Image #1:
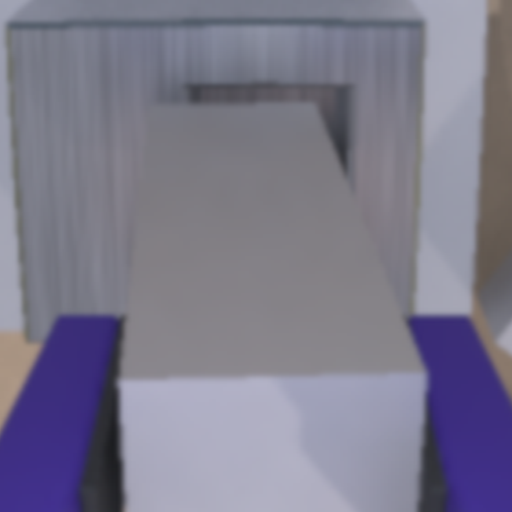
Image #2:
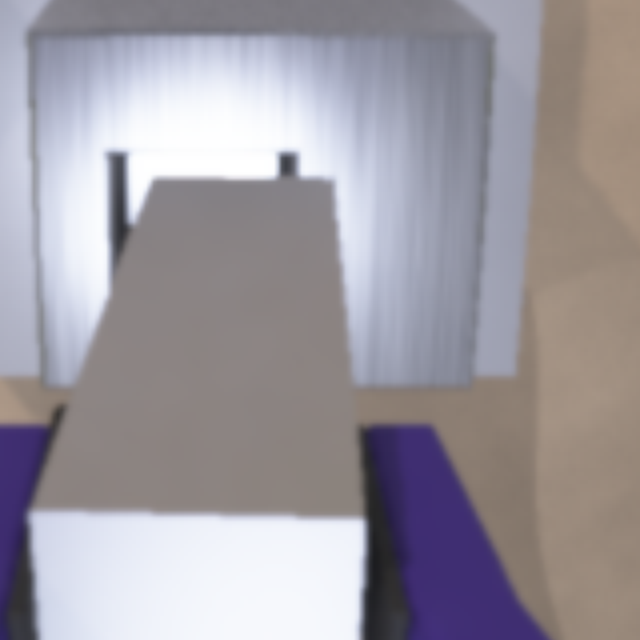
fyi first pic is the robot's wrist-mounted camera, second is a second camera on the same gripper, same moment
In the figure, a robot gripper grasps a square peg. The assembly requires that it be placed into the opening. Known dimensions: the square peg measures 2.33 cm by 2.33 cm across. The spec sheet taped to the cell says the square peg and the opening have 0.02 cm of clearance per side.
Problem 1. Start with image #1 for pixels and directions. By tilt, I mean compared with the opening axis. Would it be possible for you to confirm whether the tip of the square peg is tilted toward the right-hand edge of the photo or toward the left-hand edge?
It is tilted toward the left-hand edge.
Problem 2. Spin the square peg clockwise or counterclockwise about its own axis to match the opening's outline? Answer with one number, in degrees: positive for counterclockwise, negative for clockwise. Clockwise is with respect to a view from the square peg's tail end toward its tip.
0
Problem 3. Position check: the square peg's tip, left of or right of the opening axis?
Left
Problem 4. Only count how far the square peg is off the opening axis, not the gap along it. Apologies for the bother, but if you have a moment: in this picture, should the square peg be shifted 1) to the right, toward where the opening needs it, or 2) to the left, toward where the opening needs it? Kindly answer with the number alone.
1
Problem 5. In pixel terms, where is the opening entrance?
(268, 167)
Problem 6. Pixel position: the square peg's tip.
(232, 183)
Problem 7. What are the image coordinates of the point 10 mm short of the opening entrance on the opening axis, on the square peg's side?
(268, 187)
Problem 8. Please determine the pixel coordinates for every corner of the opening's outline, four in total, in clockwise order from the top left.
(187, 90), (349, 90), (346, 243), (189, 243)
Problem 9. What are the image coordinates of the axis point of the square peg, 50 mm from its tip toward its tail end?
(249, 318)
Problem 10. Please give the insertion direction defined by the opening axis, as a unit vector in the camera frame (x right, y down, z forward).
[0.00, -0.38, 0.93]
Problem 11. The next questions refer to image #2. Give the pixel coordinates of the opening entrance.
(202, 241)
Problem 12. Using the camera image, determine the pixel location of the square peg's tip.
(242, 262)
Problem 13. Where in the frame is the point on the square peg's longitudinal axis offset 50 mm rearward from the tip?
(223, 426)
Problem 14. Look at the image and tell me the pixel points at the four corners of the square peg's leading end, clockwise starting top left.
(151, 173), (335, 177), (329, 347), (153, 343)
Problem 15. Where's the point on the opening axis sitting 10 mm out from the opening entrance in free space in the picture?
(202, 265)
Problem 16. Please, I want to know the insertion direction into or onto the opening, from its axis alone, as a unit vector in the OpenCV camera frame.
[0.00, -0.42, 0.91]
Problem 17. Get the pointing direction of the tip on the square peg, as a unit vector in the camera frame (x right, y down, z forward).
[0.06, -0.42, 0.91]
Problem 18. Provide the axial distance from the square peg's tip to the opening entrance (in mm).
8.4 mm
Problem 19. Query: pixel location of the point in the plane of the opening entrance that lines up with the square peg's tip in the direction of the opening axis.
(240, 242)
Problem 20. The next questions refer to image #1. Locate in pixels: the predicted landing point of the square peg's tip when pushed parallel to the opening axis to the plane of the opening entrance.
(233, 167)
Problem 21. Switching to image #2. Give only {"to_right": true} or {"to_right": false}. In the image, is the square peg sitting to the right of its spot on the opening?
{"to_right": true}
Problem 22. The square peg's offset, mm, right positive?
5.2 mm
